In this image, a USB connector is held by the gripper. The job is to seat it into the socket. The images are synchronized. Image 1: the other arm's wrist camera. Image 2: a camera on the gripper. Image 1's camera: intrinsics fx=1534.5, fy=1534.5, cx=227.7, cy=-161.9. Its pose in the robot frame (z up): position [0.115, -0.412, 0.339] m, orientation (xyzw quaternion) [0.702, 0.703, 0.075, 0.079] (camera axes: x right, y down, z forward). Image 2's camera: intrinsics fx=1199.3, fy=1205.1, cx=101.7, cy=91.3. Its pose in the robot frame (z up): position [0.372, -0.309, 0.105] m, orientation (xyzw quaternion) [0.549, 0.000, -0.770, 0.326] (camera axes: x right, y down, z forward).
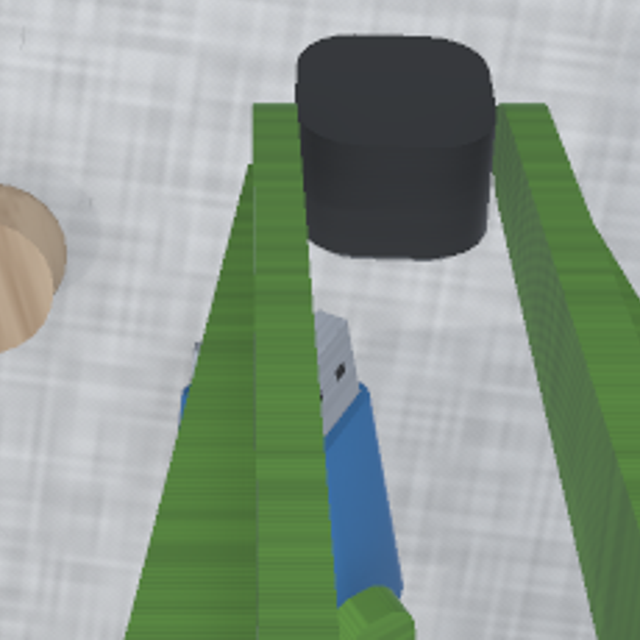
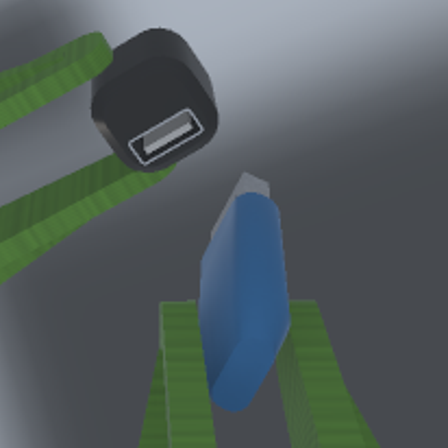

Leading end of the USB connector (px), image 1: (306, 344)
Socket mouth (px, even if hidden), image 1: (353, 210)
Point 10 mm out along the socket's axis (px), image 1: (350, 282)
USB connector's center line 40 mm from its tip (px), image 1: (352, 576)
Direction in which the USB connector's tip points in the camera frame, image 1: [-0.17, -0.90, -0.40]
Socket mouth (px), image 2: (165, 136)
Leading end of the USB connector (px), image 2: (239, 208)
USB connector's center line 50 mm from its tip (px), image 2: (242, 365)
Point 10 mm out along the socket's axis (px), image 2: (168, 162)
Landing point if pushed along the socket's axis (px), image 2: (223, 130)
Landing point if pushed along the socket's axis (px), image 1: (312, 156)
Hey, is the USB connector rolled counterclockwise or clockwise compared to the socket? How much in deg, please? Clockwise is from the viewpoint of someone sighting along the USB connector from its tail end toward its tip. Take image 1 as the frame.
Counterclockwise, 32.4 degrees
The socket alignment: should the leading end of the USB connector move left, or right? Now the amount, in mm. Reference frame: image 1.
Right, 4.8 mm
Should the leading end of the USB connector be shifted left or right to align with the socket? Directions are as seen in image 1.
Right
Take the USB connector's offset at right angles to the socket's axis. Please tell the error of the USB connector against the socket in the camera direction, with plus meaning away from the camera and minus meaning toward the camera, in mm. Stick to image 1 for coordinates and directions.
+9.3 mm
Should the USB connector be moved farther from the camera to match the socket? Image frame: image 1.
No
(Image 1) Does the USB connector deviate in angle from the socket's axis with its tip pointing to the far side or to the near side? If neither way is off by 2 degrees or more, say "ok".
ok
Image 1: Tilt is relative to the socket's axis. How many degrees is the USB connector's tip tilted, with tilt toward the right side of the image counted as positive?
-9.9°
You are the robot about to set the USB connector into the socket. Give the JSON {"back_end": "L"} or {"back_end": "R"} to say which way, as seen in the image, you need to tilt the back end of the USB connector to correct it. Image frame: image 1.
{"back_end": "L"}
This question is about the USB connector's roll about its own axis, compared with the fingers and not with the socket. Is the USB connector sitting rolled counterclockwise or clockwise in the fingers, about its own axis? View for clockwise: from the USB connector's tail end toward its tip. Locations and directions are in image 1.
Clockwise
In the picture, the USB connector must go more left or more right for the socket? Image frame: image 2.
More left
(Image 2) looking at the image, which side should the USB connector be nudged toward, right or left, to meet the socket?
left
